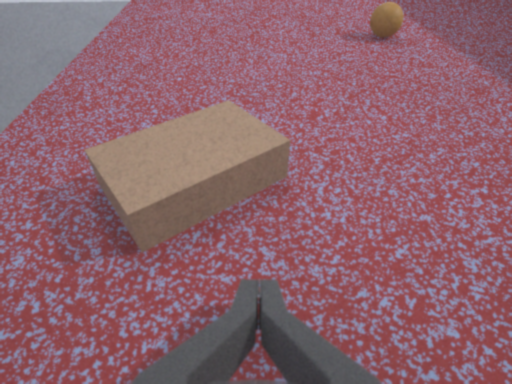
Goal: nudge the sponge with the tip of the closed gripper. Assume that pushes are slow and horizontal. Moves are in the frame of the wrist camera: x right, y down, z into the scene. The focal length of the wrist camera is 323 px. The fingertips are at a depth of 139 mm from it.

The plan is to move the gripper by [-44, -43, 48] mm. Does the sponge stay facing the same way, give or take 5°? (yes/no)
no

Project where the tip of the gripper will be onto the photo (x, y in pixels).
[182, 192]

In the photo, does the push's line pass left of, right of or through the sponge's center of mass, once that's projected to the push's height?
Left of it

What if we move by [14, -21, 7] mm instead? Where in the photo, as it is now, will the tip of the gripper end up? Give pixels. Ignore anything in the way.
[288, 243]

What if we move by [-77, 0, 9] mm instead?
[89, 288]

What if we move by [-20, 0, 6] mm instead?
[214, 290]
